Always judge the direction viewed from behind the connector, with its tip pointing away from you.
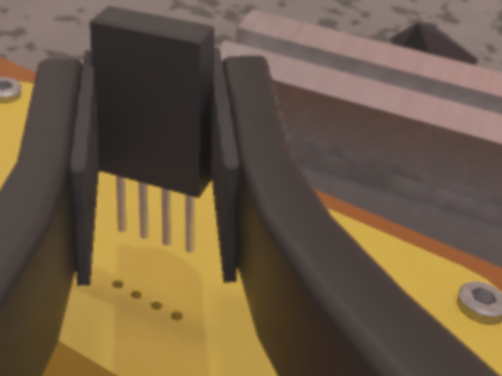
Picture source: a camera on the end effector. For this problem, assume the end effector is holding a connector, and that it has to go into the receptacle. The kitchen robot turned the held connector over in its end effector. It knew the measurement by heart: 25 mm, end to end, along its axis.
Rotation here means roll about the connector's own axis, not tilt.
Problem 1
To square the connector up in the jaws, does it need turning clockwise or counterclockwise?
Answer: Counterclockwise

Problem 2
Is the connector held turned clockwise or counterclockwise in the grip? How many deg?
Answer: Clockwise, 26°
